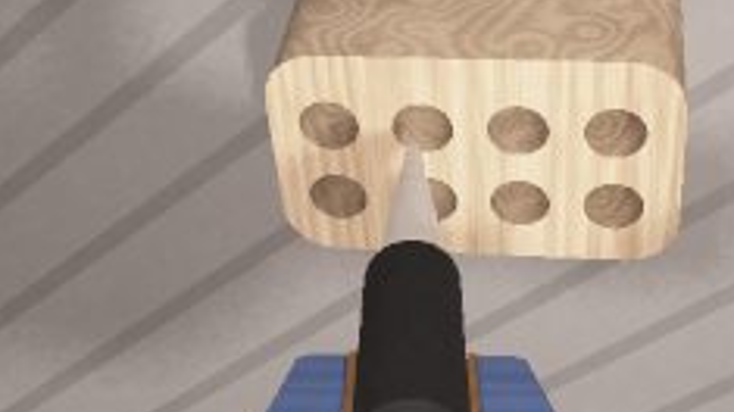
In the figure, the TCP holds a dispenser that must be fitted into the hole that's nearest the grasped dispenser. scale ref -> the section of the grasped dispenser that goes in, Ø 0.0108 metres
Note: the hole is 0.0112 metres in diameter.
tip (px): (413, 146)
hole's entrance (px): (422, 128)
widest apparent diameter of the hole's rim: 61 px
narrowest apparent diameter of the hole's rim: 47 px
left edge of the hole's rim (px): (392, 122)
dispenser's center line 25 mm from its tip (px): (412, 207)
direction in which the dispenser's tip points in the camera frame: [0.01, -0.35, 0.94]
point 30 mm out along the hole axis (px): (399, 242)
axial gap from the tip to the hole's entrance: 9.5 mm
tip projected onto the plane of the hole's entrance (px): (420, 113)
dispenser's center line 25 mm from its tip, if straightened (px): (393, 246)
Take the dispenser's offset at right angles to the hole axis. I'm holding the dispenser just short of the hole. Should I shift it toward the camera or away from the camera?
I should shift it away from the camera.
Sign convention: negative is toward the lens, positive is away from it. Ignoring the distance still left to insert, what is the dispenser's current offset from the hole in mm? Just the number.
-3.3
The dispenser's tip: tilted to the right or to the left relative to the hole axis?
left
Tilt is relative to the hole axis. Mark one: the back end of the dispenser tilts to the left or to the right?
right
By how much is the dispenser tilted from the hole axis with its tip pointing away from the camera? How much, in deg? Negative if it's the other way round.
19
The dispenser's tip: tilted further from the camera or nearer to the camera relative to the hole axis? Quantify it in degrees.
19° further
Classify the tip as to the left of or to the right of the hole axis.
left
